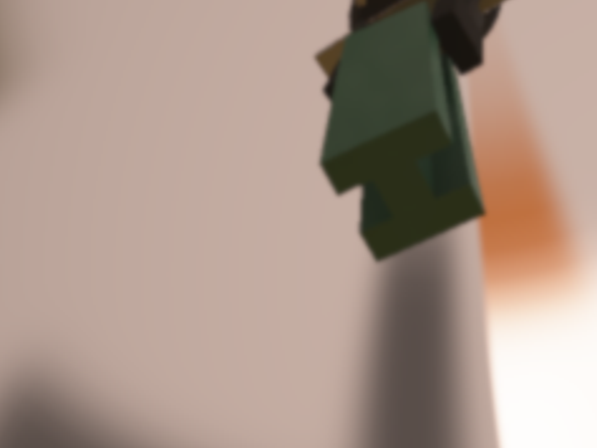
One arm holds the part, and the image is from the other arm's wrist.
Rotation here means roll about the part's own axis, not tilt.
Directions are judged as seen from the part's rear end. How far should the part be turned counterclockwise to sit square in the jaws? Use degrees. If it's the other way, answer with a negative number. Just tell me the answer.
-8

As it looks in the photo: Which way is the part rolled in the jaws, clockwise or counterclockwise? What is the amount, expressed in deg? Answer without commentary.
Clockwise, 8°

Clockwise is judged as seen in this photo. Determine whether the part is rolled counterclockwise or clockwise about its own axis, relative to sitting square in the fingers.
Clockwise

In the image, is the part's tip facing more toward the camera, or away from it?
Toward
